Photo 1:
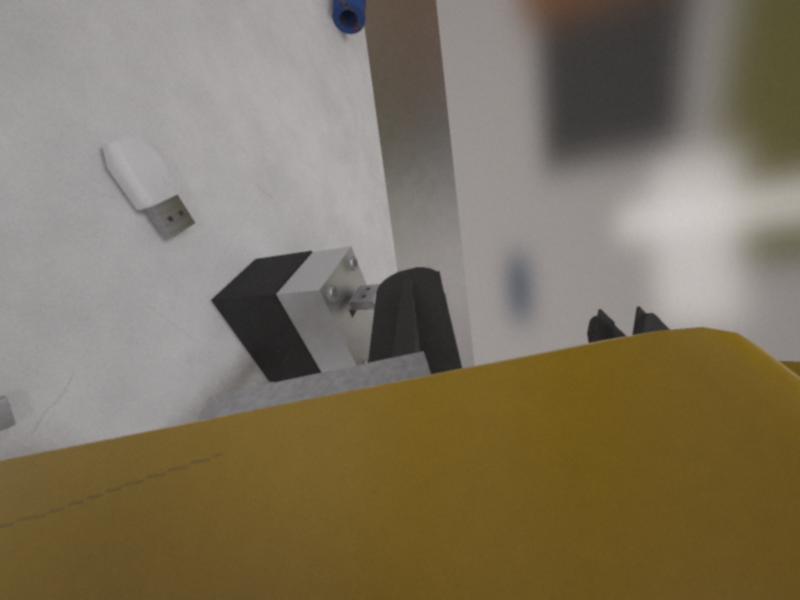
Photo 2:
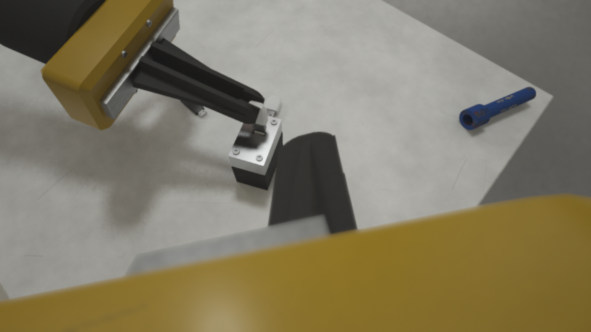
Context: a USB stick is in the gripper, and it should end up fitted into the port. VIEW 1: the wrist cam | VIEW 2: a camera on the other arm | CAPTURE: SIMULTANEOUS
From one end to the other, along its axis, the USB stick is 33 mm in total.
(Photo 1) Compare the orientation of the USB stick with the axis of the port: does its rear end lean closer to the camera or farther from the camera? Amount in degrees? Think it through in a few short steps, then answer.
If it were straight, the USB stick would be seen about 61° from end-on
It's seen about 61° from end-on
Its rear end leans 61 - 61 = 0°
Answer: 0 degrees
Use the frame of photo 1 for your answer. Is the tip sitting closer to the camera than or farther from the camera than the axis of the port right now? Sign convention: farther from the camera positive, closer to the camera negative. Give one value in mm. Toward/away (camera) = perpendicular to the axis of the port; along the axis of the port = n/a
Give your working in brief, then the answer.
Photo 1: tip at (355, 297), port at (355, 304)
Photo 2: tip at (259, 127), port at (259, 132)
Let g be the gap along the axis, d the offset away from photo 1's camera, and s the offset downward in photo 1
s ≈ -2.8 mm
In photo 1 it looks 0.3 mm out along the axis: 0.88 g + 0.48 d + 0.01 s = 0.3
In photo 2 it looks 4.3 mm out along the axis: 0.56 g - 0.74 d - 0.38 s = 4.3
Solving: g = 2.0 mm, d = -2.9 mm
Answer: -2.9
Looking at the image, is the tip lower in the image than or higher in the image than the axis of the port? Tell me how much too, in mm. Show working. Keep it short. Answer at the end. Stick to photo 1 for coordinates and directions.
Tip at (355, 297), port at (355, 304)
Gap along the axis ≈ 1.9 mm
Pushed straight in, it lands at (351, 298)
Its miss has a component of 6.6 px up in the image
Scale that way ≈ 2.35 px/mm
Offset = 6.6 / 2.35 = 2.8 mm
Answer: higher, 2.8 mm
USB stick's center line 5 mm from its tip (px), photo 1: (366, 297)
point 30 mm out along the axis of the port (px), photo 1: (422, 299)
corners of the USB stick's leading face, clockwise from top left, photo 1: (359, 285), (362, 293), (352, 310), (348, 302)
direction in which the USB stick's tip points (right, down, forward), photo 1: [-0.92, 0.06, 0.39]
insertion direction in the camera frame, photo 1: [-0.92, 0.07, 0.38]
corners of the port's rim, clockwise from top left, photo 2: (253, 128), (266, 132), (264, 136), (251, 133)
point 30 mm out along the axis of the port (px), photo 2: (255, 112)
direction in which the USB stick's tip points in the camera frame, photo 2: [-0.02, 0.45, 0.89]
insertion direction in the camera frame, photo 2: [-0.03, 0.45, 0.89]
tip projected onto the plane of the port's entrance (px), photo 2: (259, 129)
